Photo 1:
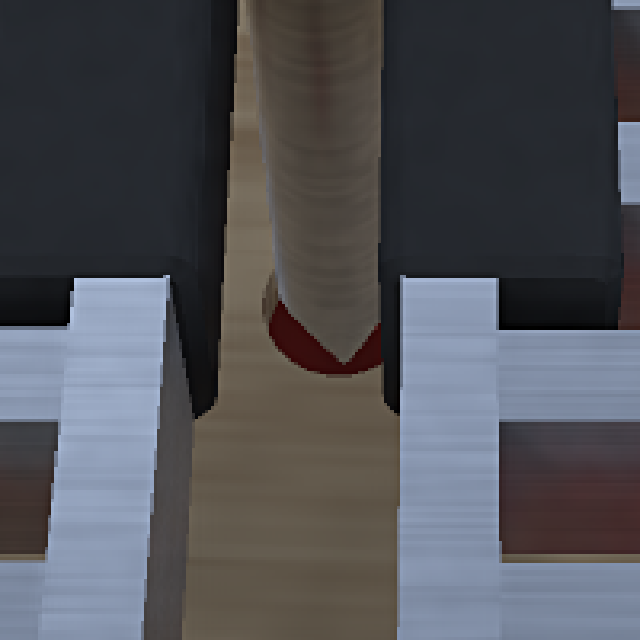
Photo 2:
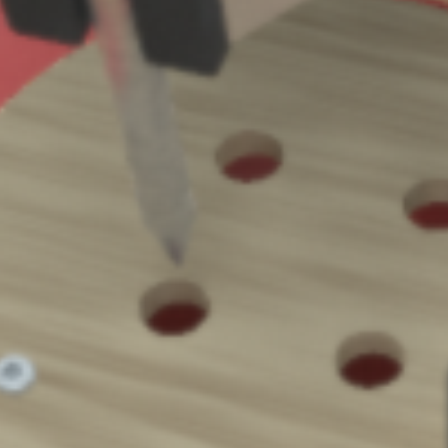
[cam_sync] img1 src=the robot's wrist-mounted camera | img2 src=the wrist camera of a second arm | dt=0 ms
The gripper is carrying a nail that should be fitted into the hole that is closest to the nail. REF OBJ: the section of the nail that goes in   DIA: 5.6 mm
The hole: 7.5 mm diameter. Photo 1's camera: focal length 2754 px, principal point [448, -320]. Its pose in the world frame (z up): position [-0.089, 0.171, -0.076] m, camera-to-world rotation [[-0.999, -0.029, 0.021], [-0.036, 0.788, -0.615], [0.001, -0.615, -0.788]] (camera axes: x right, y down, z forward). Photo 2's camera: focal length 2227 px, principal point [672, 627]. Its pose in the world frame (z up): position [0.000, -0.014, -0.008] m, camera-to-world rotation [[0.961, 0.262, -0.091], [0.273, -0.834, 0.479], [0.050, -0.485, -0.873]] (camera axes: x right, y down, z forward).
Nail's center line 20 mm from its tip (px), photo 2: [150, 136]
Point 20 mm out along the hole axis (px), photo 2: [144, 183]

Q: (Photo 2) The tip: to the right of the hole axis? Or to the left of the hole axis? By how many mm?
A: 1.6 mm right

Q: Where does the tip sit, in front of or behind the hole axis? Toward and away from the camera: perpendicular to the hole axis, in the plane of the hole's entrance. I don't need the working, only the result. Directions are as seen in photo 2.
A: Behind
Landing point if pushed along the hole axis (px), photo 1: [345, 376]
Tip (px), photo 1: [344, 354]
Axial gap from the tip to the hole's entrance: 2.6 mm
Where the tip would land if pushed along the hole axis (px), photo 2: [183, 279]
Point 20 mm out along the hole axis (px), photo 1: [326, 99]
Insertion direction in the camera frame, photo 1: [0.00, 0.62, 0.79]
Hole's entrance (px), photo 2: [174, 307]
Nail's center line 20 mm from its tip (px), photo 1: [330, 149]
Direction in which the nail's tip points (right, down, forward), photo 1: [0.00, 0.62, 0.79]
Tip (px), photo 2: [179, 264]
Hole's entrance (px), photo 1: [340, 303]
